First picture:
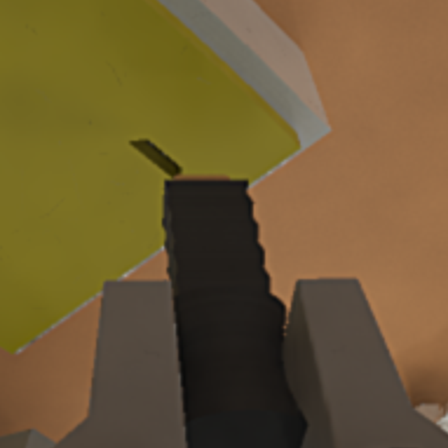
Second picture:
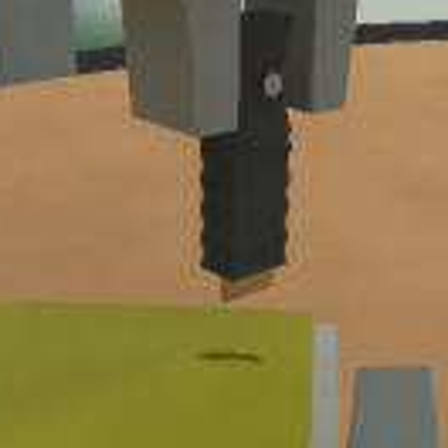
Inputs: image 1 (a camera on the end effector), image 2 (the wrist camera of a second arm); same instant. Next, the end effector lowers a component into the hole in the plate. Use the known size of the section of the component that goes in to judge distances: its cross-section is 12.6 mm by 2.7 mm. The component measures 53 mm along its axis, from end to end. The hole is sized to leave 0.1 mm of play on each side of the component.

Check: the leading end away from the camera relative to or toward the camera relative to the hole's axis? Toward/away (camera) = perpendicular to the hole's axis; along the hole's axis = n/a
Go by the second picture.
away

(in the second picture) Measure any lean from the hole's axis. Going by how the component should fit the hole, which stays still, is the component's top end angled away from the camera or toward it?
The top end is angled 2 degrees away from the camera.

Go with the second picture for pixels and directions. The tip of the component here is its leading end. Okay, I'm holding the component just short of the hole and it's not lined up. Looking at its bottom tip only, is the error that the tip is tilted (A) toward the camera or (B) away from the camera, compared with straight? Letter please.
A

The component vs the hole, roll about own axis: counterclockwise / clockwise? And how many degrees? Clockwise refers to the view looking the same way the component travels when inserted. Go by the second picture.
counterclockwise, 45°

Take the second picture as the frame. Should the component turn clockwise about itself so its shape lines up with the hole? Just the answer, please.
yes
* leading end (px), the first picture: (201, 181)
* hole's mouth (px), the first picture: (159, 158)
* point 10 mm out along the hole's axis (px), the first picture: (162, 193)
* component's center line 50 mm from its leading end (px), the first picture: (238, 422)
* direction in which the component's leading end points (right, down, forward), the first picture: [0.00, -0.73, 0.69]
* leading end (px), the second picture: (243, 292)
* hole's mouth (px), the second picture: (227, 356)
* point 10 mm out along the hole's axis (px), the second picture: (227, 310)
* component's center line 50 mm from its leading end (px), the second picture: (248, 32)
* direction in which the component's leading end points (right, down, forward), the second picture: [-0.05, 0.84, 0.54]
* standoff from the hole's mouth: 10 mm
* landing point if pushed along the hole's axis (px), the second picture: (243, 339)
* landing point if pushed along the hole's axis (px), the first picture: (196, 145)
